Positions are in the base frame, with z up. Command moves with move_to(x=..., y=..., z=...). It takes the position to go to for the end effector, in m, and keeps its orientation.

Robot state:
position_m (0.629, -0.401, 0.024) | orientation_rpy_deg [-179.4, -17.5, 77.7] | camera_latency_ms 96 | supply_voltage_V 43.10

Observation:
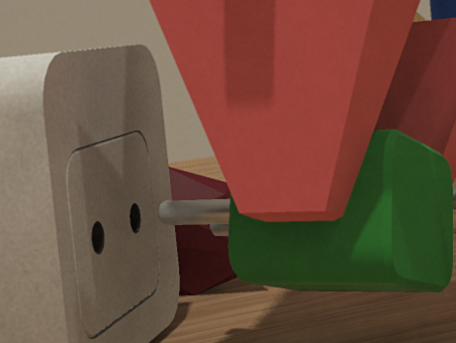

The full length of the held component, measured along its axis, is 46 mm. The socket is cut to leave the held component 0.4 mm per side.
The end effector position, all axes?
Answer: (0.629, -0.401, 0.024)
